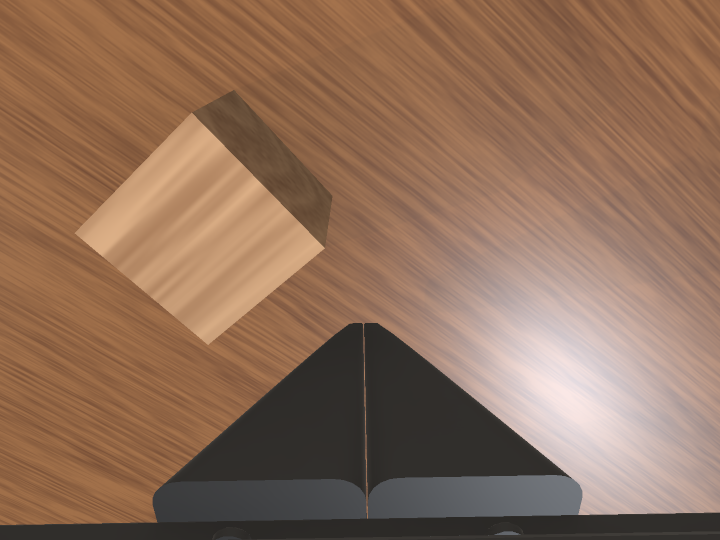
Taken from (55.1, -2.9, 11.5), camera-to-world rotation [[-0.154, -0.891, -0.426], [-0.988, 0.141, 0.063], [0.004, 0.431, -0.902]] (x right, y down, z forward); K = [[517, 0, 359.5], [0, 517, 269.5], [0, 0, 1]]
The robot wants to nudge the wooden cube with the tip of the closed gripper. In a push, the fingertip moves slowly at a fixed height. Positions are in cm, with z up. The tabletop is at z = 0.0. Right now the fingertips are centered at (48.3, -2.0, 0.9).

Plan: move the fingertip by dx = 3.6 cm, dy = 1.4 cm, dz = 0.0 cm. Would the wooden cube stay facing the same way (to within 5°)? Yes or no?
No
